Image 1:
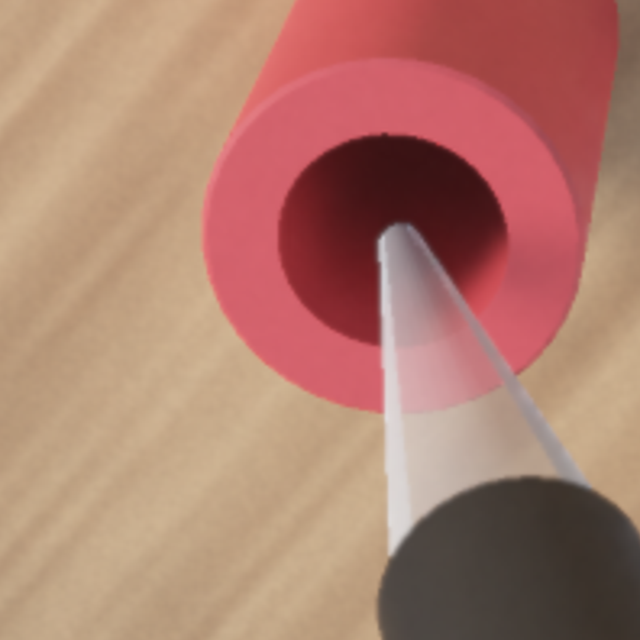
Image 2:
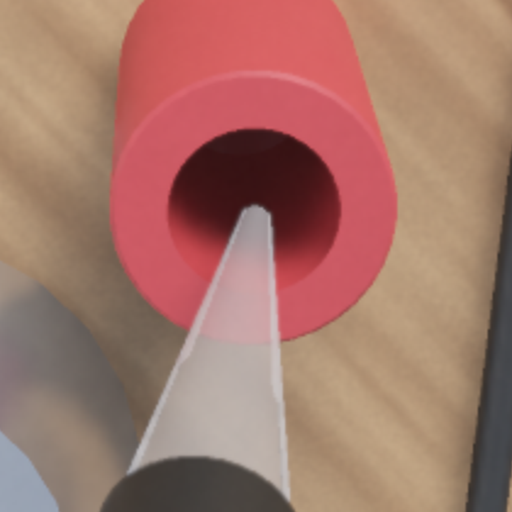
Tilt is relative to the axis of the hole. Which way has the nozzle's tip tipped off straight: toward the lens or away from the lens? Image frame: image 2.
Toward the lens, by 12°.
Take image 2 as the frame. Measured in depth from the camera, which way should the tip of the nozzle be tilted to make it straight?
Away from the camera
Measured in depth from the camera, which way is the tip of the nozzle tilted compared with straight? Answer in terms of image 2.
Toward the camera
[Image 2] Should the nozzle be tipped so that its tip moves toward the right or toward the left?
Its tip should move toward the left.
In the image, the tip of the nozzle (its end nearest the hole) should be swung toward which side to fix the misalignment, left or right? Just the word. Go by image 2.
left
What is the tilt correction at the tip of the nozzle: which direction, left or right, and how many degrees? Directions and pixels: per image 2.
Left, 8°
